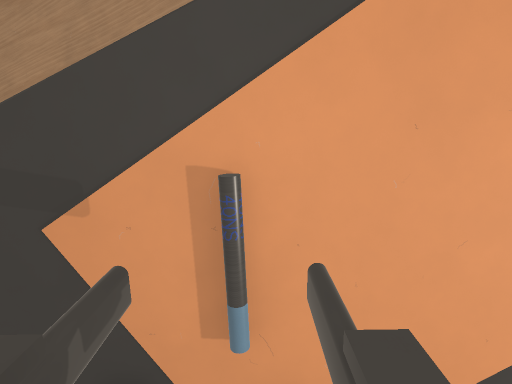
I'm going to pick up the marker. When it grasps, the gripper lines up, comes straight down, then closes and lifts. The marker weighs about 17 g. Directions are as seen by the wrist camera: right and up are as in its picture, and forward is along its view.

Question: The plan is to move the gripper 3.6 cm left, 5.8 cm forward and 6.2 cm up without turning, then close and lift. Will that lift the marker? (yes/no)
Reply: no
